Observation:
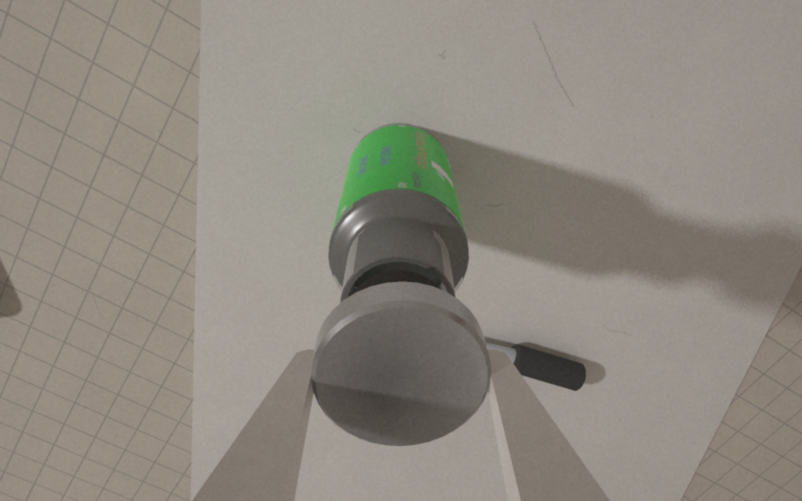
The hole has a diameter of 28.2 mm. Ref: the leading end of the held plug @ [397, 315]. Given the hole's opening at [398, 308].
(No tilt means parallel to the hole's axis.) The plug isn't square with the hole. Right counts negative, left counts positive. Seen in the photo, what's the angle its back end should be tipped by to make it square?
2°

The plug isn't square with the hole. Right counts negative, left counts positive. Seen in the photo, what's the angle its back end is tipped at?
-2°

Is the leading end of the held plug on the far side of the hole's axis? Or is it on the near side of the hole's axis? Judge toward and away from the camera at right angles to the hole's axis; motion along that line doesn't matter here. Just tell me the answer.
Near side
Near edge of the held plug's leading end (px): [398, 270]
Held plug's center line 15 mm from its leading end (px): [400, 350]
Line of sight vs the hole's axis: 31°
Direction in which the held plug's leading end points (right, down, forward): [-0.04, -0.44, 0.90]
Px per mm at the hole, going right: 3.7
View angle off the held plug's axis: 32°
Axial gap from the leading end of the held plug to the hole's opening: 11 mm
